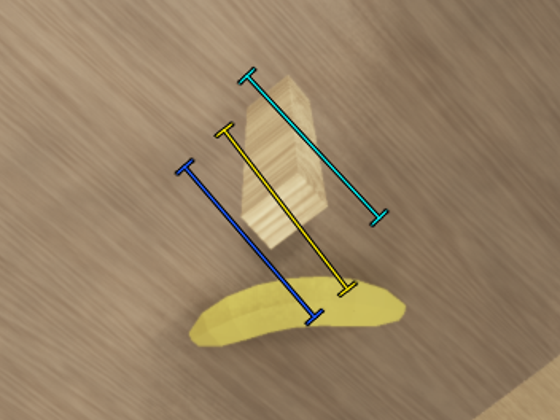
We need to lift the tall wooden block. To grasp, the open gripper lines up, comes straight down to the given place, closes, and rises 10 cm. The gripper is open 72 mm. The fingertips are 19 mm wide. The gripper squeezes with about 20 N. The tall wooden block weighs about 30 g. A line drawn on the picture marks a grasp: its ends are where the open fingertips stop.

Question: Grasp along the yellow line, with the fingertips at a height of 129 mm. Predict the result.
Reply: The fingers miss it, and close on air.
